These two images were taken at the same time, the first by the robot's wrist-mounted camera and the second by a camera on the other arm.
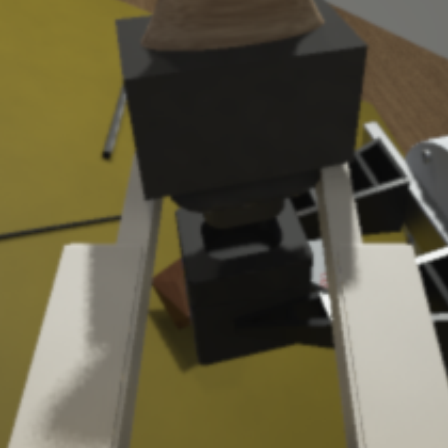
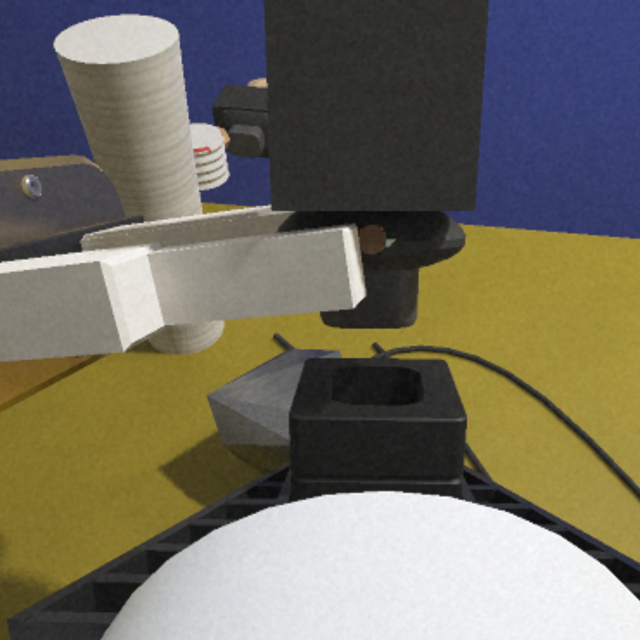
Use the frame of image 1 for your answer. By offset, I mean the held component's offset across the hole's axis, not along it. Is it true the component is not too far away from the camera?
Yes
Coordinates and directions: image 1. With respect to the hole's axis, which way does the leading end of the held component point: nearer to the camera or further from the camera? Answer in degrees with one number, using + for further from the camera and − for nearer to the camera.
0.0
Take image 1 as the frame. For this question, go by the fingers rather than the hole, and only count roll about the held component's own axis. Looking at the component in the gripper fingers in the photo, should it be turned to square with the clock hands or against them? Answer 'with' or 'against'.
with
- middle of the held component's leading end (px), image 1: (241, 203)
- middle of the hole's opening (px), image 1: (241, 231)
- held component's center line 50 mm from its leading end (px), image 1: (235, 45)
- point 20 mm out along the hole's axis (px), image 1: (239, 182)
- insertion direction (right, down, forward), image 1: [0.01, 0.81, 0.59]
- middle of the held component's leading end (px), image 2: (367, 314)
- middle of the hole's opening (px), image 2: (376, 384)
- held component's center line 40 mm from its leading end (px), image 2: (371, 80)
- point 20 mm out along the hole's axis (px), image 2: (378, 281)
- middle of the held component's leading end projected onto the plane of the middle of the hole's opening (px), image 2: (366, 384)
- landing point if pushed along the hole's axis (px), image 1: (242, 236)
